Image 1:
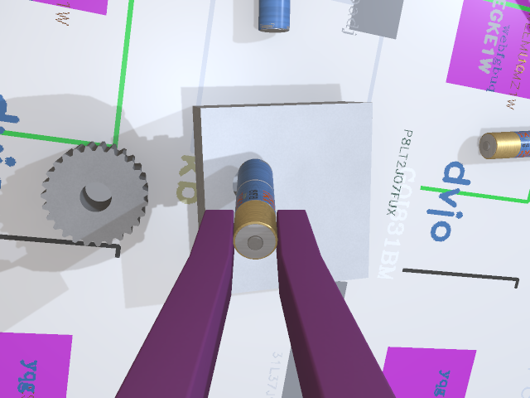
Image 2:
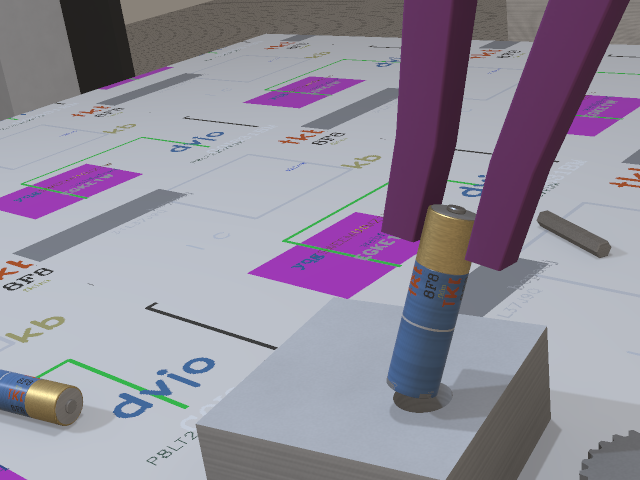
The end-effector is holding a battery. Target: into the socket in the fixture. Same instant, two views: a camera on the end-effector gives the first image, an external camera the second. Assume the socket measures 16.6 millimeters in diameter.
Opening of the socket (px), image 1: (251, 184)
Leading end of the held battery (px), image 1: (255, 174)
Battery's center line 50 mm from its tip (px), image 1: (255, 241)
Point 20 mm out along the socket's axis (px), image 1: (263, 194)
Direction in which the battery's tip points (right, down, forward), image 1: [0.00, -0.45, 0.89]
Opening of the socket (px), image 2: (422, 396)
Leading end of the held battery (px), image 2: (411, 387)
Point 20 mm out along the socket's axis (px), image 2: (416, 332)
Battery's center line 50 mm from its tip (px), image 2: (455, 211)
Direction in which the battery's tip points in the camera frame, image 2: [-0.20, 0.94, 0.26]
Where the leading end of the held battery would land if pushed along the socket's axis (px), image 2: (413, 406)
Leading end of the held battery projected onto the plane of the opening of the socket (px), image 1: (252, 172)
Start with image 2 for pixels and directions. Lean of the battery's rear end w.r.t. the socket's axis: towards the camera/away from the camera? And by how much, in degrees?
Away, 8 degrees
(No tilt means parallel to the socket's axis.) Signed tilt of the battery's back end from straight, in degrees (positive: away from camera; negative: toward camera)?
+8°
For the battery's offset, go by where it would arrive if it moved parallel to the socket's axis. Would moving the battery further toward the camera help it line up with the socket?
No
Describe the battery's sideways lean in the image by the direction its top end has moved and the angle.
Right, 19°
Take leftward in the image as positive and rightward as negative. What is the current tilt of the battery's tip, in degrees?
19°
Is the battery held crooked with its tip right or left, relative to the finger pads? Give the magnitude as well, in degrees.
0 degrees
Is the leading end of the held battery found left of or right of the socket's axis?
Left
